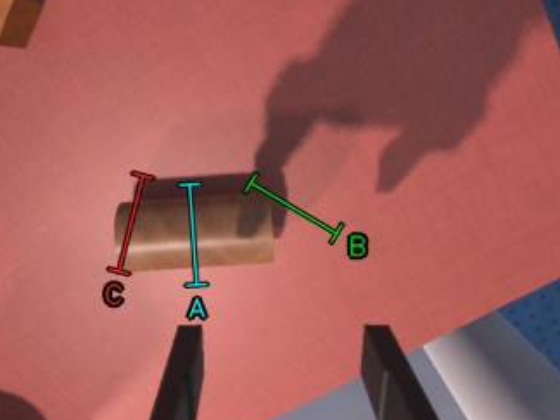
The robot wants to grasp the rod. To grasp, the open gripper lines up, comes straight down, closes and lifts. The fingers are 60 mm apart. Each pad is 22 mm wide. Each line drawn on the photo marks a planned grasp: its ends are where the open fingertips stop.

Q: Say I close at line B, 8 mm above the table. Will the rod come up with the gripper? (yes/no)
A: no
